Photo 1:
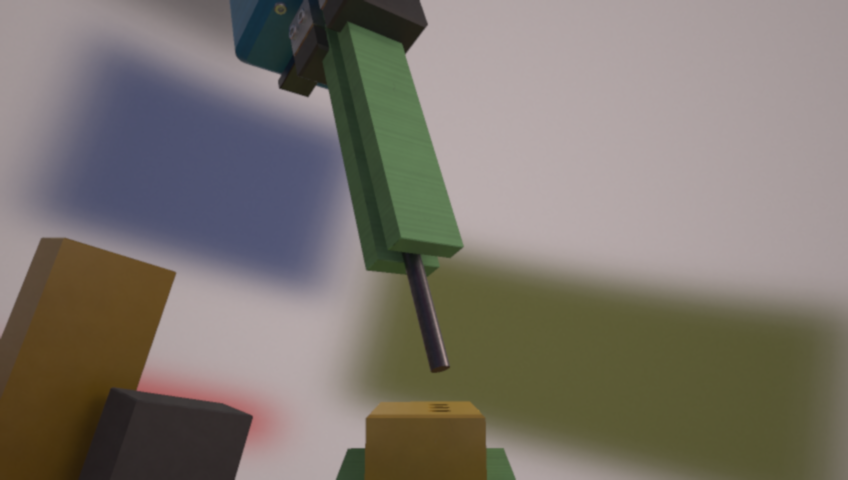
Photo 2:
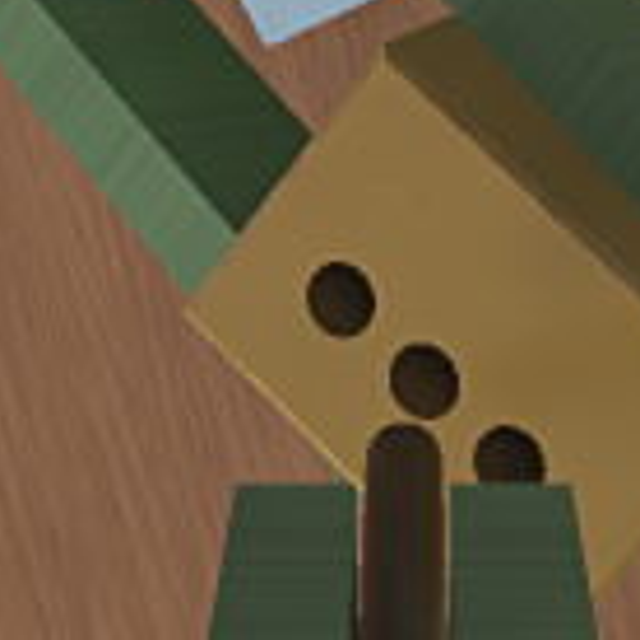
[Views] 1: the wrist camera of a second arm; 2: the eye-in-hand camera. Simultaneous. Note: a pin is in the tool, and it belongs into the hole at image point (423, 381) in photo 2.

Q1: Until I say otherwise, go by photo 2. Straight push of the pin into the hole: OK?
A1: No. Swing the pin's tail end 22 deg to the left, pivoting on its tip. Shift the pin 2.4 mm to the left and 2.6 mm toward the top of the picture. Then push it straight in.
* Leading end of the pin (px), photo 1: (440, 369)
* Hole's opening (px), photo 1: (438, 407)
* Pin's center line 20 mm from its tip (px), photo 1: (423, 303)
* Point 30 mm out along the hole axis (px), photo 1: (438, 295)
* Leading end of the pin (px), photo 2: (403, 460)
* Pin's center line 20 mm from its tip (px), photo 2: (403, 566)
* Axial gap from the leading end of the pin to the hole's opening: 9.9 mm
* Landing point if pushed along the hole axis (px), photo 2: (453, 419)
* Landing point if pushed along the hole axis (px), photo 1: (440, 406)
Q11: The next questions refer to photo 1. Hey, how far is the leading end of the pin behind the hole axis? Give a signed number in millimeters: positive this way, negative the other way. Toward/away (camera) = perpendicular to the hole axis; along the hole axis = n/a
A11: 3.5
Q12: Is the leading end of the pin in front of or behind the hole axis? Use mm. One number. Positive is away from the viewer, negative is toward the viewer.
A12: 3.5
